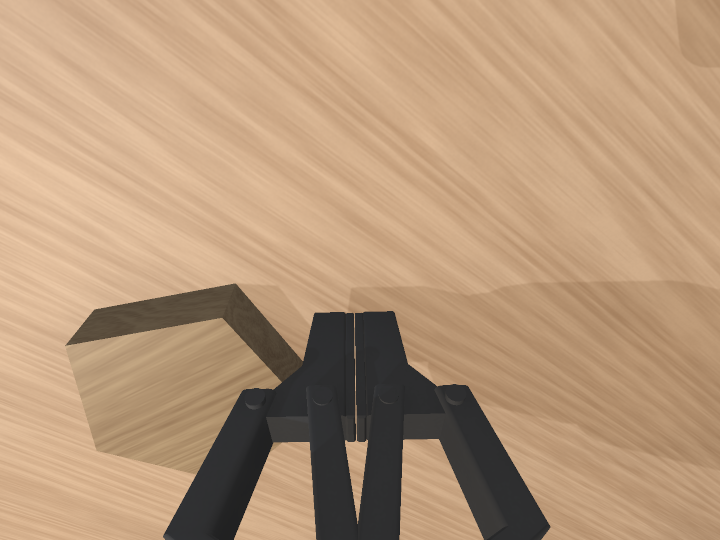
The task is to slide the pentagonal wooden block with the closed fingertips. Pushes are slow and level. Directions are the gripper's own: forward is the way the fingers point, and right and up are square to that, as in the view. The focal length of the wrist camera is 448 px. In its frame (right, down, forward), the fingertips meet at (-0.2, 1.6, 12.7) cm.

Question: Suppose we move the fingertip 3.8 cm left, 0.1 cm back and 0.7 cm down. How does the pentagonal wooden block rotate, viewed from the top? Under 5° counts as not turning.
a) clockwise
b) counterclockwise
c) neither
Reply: b

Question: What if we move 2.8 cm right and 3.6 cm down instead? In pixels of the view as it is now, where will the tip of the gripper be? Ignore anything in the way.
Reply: (439, 394)
